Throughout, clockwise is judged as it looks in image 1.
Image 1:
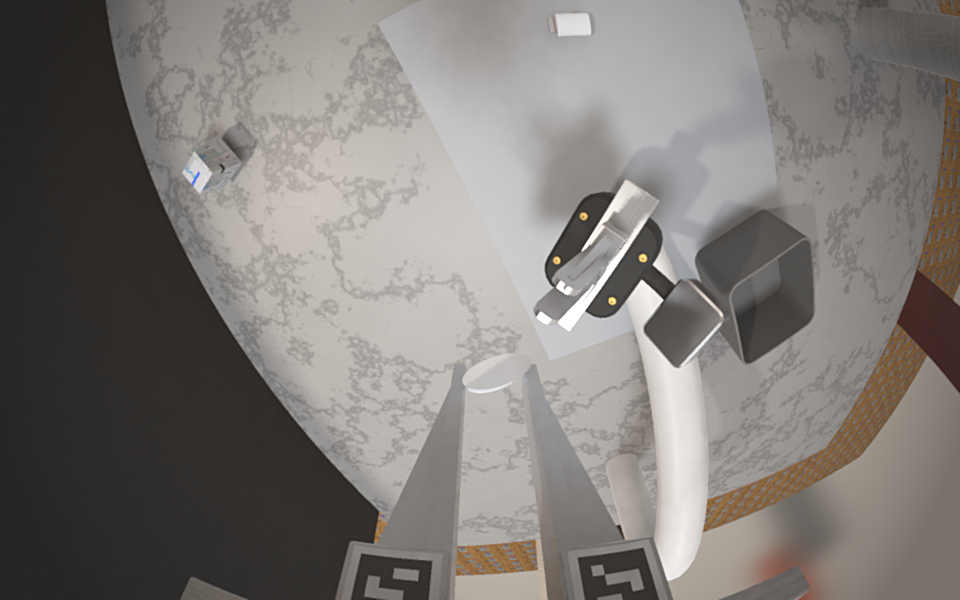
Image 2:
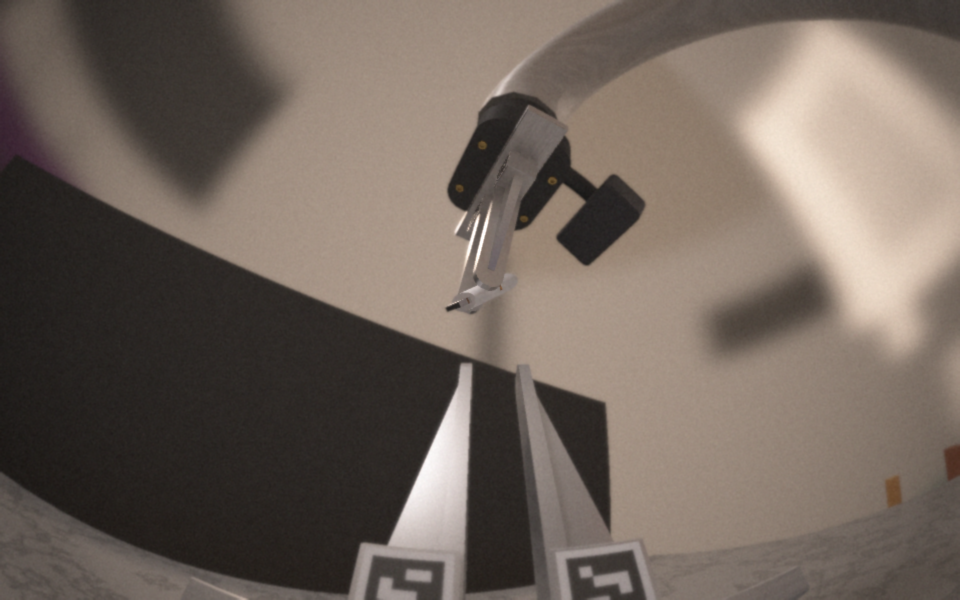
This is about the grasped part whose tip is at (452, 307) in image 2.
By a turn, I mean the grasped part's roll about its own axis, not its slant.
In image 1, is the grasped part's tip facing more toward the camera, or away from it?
Away
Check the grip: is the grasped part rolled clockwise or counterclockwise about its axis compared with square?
Counterclockwise
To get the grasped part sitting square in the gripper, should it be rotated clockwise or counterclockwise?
Clockwise
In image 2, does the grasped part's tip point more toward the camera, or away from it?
Toward
